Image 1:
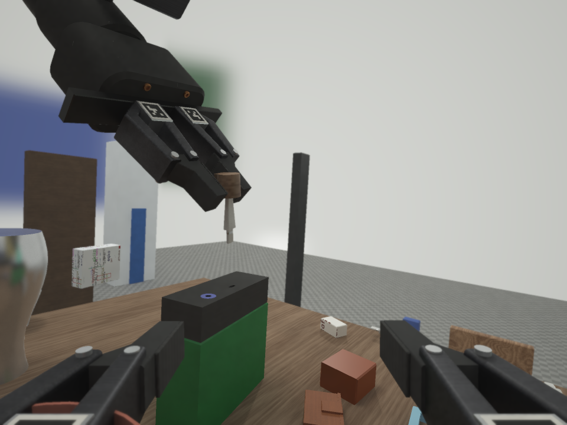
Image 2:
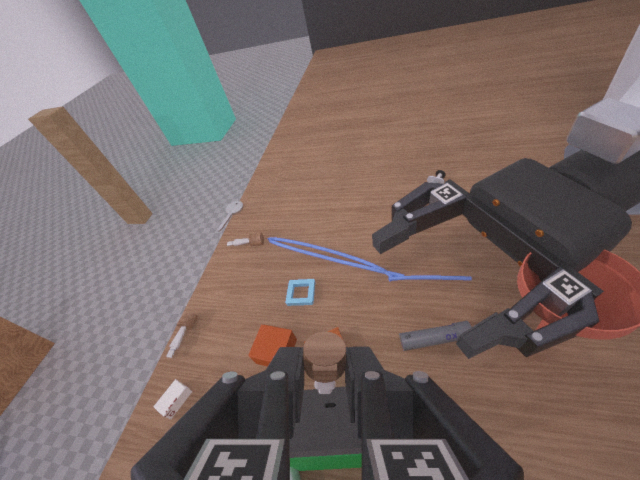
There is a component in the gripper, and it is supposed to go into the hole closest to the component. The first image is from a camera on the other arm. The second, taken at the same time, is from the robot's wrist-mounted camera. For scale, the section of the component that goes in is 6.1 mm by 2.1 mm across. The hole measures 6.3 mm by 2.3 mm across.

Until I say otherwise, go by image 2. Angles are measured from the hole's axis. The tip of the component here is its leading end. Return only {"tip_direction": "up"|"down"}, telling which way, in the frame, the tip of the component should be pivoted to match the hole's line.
{"tip_direction": "up"}
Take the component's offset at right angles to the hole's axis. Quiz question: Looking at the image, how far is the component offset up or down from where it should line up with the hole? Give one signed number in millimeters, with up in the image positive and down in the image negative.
-1 mm
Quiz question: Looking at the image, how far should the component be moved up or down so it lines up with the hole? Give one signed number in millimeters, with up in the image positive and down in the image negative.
+1 mm
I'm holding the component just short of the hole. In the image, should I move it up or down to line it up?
up
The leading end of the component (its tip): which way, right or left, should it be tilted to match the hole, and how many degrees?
Right, 11°
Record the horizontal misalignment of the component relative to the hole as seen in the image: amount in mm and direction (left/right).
3 mm right
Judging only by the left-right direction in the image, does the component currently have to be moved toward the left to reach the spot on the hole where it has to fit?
Yes
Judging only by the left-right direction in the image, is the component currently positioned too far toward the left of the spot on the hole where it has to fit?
No
